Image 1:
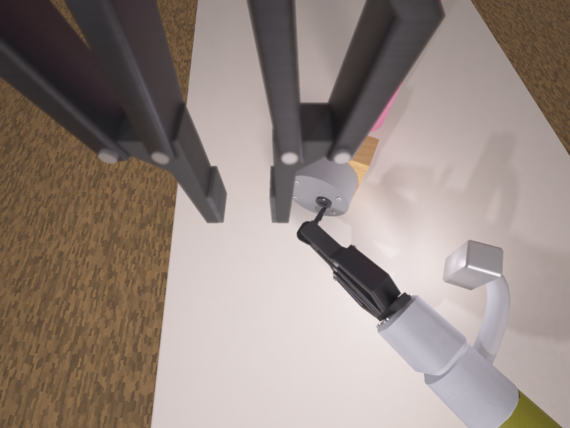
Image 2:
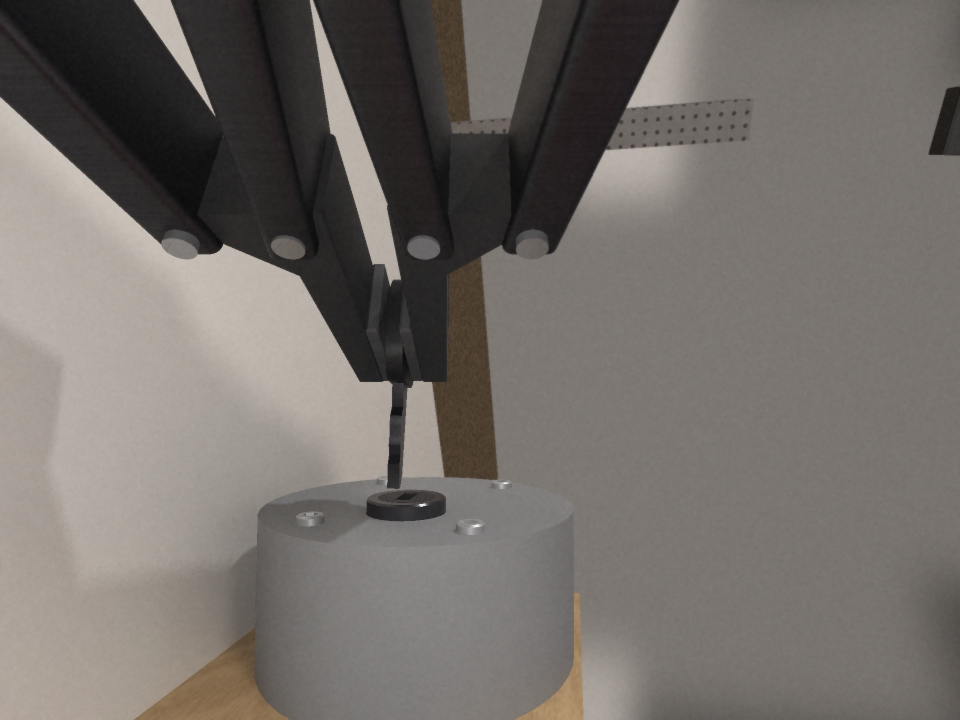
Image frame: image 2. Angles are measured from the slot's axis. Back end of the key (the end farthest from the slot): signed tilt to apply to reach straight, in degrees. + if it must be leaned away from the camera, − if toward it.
-8°
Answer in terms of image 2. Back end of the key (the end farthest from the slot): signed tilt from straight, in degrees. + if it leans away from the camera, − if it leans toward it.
8°
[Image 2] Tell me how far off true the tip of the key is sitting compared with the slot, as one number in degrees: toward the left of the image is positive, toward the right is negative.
3°
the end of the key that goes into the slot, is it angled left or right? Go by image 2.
left
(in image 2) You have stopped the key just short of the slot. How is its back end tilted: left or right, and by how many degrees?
Right, 3°
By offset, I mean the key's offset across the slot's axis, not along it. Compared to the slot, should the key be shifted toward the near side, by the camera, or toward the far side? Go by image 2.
Toward the far side, 3.5 mm.
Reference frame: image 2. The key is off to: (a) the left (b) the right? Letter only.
a
